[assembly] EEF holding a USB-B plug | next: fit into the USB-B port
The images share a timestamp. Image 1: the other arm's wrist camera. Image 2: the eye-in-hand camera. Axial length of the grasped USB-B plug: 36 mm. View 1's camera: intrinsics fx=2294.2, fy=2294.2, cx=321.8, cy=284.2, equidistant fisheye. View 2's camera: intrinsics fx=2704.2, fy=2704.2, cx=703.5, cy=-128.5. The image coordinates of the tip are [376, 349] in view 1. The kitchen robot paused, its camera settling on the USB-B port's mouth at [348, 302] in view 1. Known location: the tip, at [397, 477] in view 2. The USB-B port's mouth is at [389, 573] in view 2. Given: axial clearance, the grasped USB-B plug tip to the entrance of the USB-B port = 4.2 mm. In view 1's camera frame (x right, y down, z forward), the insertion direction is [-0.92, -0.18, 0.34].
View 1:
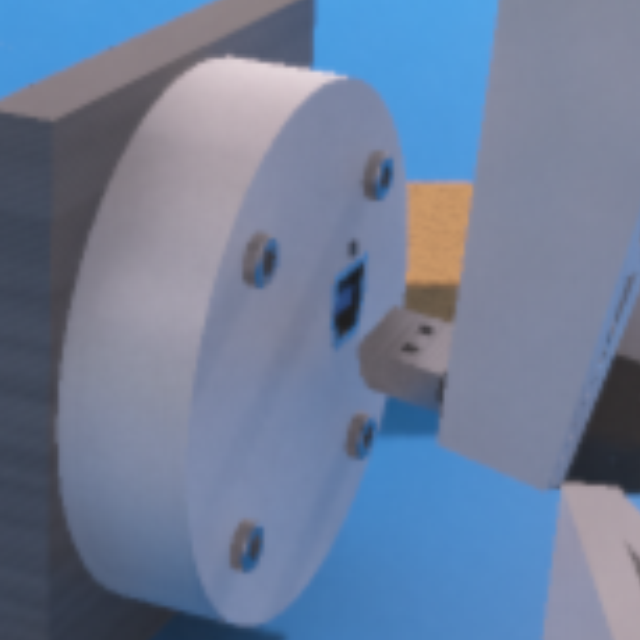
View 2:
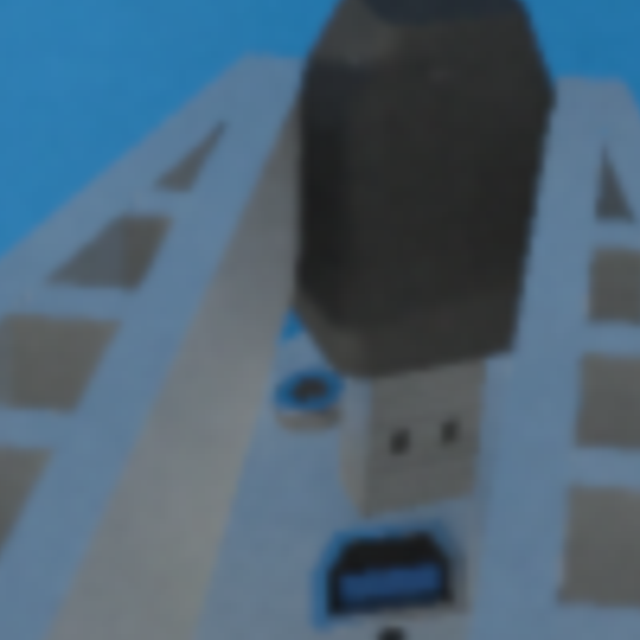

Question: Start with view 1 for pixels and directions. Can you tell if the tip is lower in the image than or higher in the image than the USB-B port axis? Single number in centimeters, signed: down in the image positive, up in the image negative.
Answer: 0.45
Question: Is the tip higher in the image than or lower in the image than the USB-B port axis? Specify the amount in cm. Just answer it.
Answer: 0.45 cm lower
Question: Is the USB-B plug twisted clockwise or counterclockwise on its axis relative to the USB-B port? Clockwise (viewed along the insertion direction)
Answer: Counterclockwise
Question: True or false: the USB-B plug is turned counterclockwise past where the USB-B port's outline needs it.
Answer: True
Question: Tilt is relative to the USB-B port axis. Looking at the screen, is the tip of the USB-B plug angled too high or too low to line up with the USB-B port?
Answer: Too high
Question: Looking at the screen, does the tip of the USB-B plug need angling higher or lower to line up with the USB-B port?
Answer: Lower
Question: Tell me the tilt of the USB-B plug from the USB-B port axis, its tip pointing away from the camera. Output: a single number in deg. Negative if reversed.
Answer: 7
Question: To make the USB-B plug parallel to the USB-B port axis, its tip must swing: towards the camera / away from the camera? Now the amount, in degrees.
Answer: 7 deg towards
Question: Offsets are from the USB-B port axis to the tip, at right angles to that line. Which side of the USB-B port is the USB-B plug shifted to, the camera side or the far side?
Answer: The far side, 0.7 mm.
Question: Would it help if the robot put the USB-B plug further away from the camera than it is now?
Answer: No
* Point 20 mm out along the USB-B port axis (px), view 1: [514, 336]
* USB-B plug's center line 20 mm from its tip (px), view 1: [531, 402]
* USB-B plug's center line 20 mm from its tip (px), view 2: [419, 218]
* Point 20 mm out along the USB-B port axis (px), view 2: [360, 327]
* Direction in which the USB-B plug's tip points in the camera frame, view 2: [-0.11, 0.92, 0.38]
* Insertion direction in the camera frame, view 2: [0.04, 0.89, 0.45]
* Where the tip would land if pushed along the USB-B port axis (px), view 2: [403, 526]
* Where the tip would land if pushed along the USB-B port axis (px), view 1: [342, 342]
